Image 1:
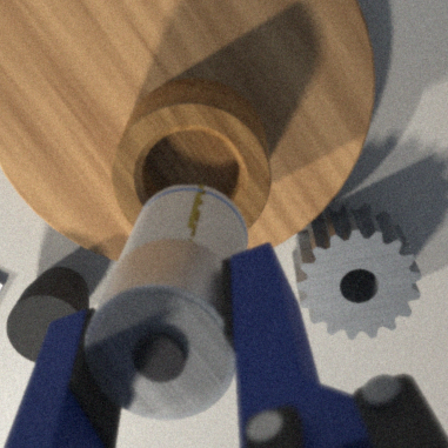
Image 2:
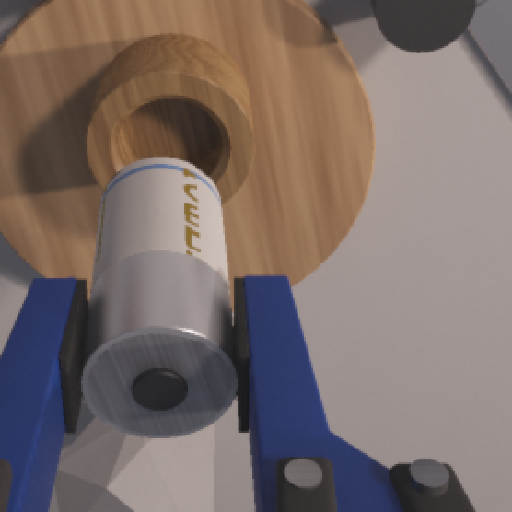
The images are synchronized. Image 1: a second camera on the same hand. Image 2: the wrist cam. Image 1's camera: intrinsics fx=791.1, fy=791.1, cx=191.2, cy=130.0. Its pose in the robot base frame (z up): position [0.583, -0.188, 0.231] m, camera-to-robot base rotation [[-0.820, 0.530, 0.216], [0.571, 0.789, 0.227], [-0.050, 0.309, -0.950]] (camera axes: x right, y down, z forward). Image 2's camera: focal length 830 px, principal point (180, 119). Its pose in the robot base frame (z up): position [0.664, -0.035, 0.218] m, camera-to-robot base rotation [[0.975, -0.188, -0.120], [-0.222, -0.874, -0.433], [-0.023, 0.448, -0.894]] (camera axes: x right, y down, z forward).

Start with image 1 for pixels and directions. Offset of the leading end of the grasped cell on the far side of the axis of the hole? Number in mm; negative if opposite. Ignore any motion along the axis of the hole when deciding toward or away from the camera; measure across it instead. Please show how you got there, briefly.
Image 1: tip at (191, 236), hole at (190, 179)
Image 2: tip at (160, 207), hole at (169, 149)
Let g be the gap along the axis, d the offset away from image 1's camera, and s the offset to the right in image 1
s ≈ 2.0 mm
In image 1 it looks 12.9 mm out along the axis: 0.37 g + 0.93 d - 0.01 s = 12.9
In image 2 it looks 12.5 mm out along the axis: 0.48 g - 0.8 d - 0.37 s = 12.5
Solving: g = 30.5 mm, d = 1.8 mm
=> +1.8
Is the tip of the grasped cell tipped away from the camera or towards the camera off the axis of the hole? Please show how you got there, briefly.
Tip at (191, 236)
50 mm back along its center line: (159, 355)
If it were straight, that would be at (176, 365)
The difference has a component of 7.2 px towards the camera
At about 5.07 px/mm, that's 7.2 / 5.07 = 1.4 mm
Its rear end leans asin(1.4 / 50) = 2° that way, so its tip points away from the camera
=> away
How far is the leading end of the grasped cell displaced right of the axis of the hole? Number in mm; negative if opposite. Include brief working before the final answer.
Tip at (191, 236), hole at (190, 179)
Gap along the axis ≈ 30.4 mm
Pushed straight in, it lands at (197, 186)
Its miss has a component of 7.5 px right
Scale that way ≈ 3.77 px/mm
Offset = 7.5 / 3.77 = 2.0 mm
=> +2.0
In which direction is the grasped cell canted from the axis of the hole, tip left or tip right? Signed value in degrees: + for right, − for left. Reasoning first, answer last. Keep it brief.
Tip at (191, 236)
50 mm back along its center line: (159, 355)
If it were straight, that would be at (176, 365)
The difference has a component of 18.0 px left
At about 5.91 px/mm, that's 18.0 / 5.91 = 3.0 mm
Its rear end leans asin(3.0 / 50) = 3° that way, so its tip points right
=> +3
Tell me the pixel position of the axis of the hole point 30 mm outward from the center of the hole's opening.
(183, 227)
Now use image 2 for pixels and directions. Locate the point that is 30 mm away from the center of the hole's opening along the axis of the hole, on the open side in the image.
(165, 215)
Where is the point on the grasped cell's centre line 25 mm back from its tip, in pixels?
(160, 284)
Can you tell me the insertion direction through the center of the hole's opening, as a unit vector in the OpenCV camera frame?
[0.02, -0.45, 0.89]
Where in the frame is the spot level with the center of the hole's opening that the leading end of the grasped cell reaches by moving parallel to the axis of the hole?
(166, 140)
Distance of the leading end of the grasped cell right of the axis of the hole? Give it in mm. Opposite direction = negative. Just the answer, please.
-1.1
